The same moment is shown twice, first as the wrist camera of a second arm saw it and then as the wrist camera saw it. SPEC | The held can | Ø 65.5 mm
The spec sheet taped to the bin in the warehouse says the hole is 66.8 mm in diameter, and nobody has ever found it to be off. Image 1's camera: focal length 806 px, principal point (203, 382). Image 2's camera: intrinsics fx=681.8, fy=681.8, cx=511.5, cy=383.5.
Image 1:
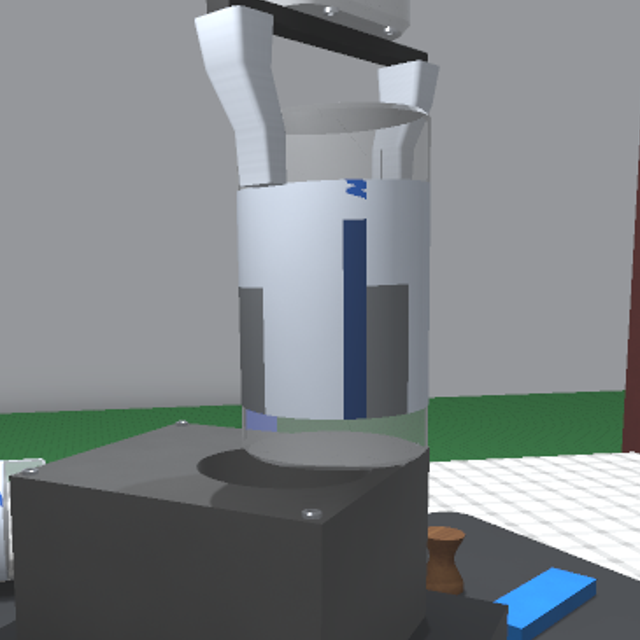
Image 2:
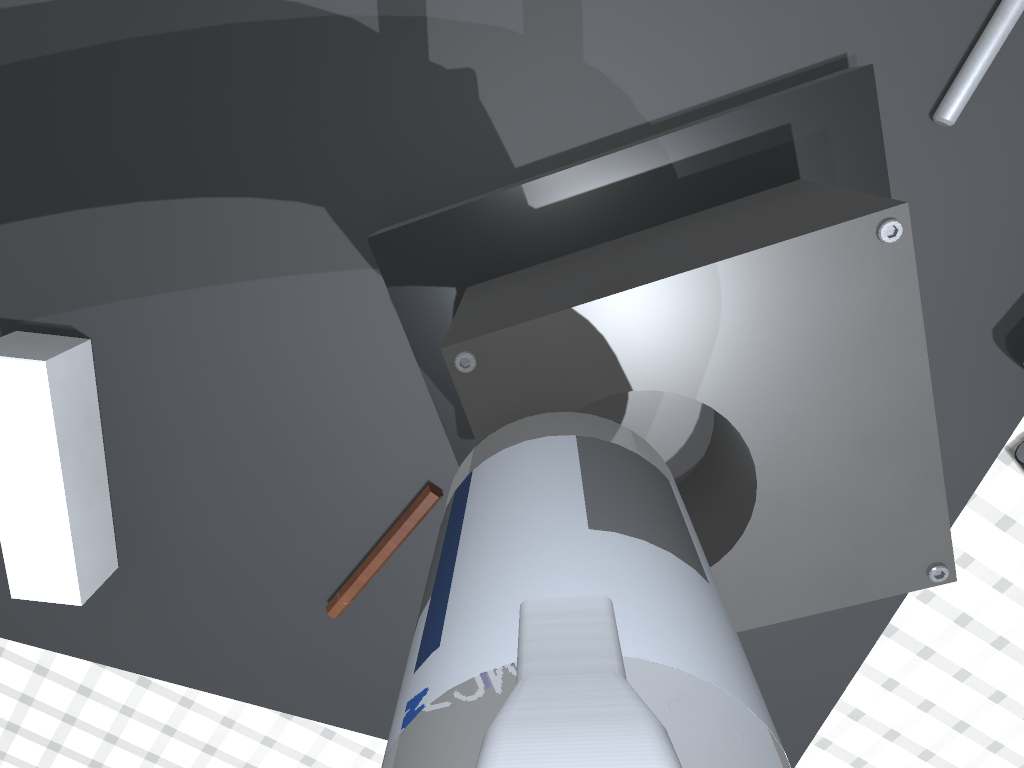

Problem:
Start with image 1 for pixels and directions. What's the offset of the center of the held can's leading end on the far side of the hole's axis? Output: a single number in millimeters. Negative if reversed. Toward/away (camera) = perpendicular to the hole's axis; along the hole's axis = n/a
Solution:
-14.6
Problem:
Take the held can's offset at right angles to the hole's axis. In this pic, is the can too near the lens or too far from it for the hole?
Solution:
Too near
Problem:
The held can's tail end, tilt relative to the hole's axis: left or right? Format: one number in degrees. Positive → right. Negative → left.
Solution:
-1
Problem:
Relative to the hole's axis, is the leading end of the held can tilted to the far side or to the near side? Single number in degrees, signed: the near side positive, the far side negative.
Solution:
-1
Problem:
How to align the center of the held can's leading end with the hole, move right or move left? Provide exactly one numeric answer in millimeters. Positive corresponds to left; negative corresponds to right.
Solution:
18.4
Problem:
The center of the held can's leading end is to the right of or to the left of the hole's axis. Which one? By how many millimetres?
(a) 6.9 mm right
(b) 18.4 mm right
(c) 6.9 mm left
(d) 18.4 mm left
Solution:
b
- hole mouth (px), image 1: (283, 465)
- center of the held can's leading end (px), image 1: (333, 448)
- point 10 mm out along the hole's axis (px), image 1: (283, 439)
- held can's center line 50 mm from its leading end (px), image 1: (332, 310)
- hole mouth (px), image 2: (641, 495)
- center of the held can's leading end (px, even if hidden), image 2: (562, 516)
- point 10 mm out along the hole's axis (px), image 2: (646, 514)
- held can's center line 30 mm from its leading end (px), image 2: (567, 581)
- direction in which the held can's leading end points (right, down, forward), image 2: [0.03, -0.34, 0.94]
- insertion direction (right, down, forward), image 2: [0.04, -0.36, 0.93]
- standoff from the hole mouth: 10.0 mm
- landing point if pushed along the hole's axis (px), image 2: (561, 498)
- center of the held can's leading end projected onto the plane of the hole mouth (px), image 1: (333, 475)
